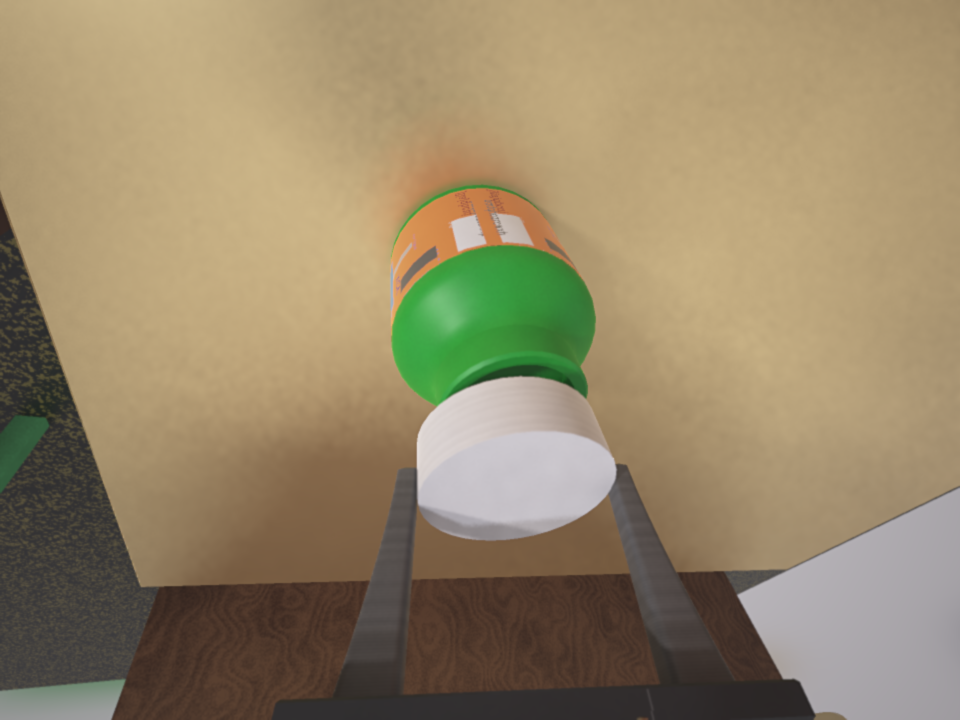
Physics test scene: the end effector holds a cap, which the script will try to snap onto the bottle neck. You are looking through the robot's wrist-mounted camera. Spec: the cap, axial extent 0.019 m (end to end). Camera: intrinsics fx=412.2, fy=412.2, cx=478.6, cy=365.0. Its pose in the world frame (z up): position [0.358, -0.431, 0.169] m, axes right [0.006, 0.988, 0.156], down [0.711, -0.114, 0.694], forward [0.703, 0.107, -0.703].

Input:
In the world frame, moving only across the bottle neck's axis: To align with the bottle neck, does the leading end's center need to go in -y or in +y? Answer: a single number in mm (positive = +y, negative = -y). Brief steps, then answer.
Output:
Move right ≈ 4.9 mm, along [-0.20, 0.98, 0.00]
Move away from the camera ≈ -0.9 mm, along [0.98, 0.20, 0.00]
y: 4.9 × 0.98 + -0.9 × 0.2 = 4.6 mm
=> 4.6
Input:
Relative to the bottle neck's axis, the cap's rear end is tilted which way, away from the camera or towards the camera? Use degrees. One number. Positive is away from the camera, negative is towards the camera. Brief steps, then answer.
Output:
If it were straight, the cap would be seen about 56° from end-on
It's seen about 54° from end-on
Its rear end leans 56 - 54 = 2° towards the camera, so its leading end points away from the camera
=> -2
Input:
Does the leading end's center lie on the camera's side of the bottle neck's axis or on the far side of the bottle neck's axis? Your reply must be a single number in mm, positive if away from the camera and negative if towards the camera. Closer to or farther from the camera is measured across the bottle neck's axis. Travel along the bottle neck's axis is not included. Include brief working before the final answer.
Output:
Leading end at [506, 440], bottle neck at [514, 409]
Gap along the axis ≈ 9.9 mm
Pushed straight on, it lands at [500, 415]
Its miss has a component of 1.6 px away from the camera
Scale that way ≈ 1.88 px/mm
Offset = 1.6 / 1.88 = 0.9 mm
=> 0.9
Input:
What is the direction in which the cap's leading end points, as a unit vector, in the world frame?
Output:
[0.04, 0.03, -1.00]
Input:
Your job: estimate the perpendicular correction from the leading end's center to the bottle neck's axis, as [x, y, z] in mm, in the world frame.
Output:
[-1.8, 4.6, 0.0]
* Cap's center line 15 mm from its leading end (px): [515, 482]
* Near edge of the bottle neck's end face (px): [502, 359]
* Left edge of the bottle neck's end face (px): [443, 428]
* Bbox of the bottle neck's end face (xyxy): [441, 356, 585, 452]
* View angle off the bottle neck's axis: 52°
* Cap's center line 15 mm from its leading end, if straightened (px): [517, 483]
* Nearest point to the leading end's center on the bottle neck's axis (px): [521, 434]
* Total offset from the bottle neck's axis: 4.9 mm
